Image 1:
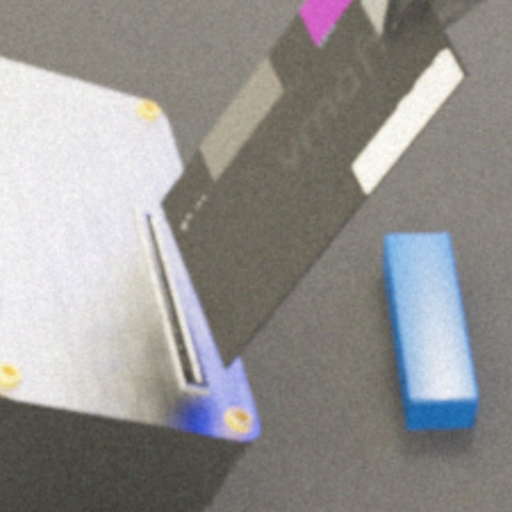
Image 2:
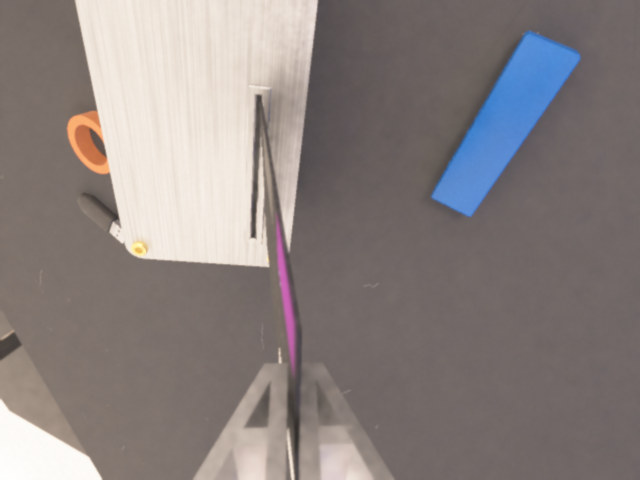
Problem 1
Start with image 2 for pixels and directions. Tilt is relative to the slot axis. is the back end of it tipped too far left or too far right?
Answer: right
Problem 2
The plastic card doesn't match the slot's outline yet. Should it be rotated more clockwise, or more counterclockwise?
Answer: It should be rotated more clockwise.
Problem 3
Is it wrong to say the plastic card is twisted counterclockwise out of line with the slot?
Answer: No
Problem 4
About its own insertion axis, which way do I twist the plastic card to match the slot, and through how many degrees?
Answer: Clockwise, through 5 degrees.
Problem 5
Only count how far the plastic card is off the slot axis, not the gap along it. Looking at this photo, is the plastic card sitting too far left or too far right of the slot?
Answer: It's sitting too far right.
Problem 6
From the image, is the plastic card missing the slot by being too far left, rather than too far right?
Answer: No
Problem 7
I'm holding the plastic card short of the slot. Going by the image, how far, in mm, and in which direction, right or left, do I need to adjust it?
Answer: 3.3 mm, left
